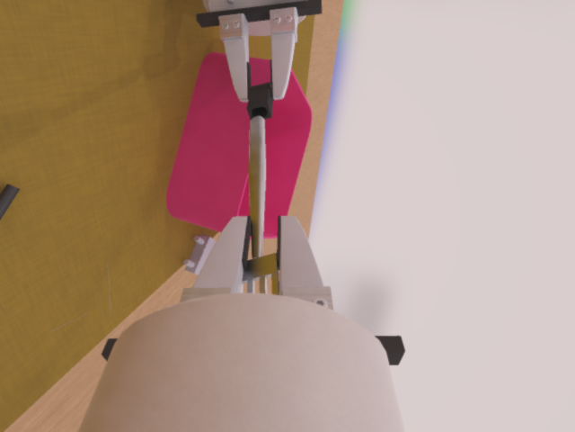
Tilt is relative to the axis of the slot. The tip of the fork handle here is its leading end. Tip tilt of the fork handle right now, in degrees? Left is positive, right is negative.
+4.5°

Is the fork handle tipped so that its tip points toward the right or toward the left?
Its tip points toward the left.

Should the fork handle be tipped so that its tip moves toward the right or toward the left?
Its tip should move toward the right.

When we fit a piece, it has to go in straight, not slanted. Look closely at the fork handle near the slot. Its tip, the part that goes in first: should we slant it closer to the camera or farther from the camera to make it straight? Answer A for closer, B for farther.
B

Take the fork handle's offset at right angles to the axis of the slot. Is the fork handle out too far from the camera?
Yes

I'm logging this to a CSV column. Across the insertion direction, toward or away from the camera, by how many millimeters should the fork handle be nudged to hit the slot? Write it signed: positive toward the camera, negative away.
1.3

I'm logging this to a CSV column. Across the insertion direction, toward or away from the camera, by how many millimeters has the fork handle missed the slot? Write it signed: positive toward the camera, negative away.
-1.3

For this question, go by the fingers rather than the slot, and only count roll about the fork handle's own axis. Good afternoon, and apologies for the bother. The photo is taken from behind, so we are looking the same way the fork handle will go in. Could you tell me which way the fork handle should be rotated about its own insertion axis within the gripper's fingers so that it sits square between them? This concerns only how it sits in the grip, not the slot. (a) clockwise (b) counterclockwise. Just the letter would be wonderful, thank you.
a

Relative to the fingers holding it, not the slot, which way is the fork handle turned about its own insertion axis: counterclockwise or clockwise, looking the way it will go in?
Counterclockwise

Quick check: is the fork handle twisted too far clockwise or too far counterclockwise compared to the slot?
counterclockwise
